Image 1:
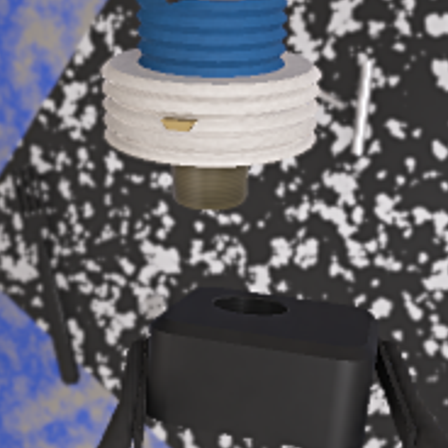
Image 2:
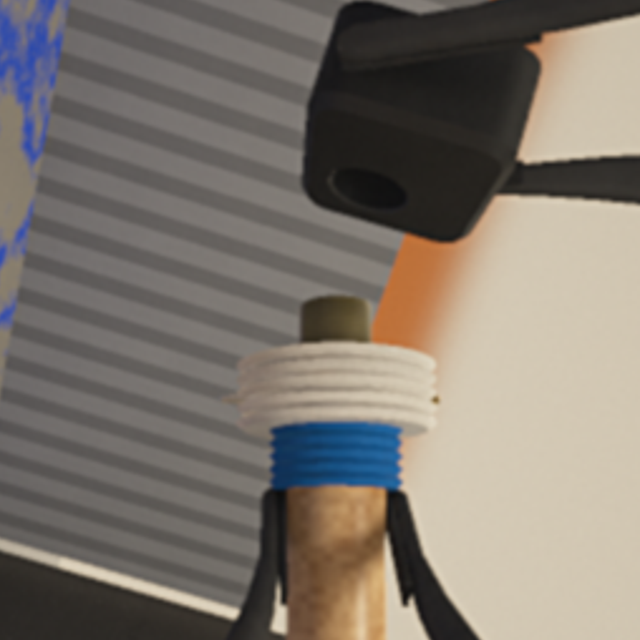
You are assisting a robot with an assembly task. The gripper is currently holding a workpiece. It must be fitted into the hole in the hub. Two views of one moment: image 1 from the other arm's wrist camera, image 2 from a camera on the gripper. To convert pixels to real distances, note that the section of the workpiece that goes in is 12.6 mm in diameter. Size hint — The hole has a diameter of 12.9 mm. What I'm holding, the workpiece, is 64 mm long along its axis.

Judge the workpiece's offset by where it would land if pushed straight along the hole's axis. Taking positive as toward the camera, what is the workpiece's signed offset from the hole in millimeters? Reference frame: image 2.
-8.7 mm
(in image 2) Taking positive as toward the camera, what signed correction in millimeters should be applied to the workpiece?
+8.7 mm
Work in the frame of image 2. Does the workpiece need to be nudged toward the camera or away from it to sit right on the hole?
Toward it
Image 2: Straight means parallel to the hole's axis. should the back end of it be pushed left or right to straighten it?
left
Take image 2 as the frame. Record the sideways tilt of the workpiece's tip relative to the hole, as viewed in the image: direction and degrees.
Left, 17°
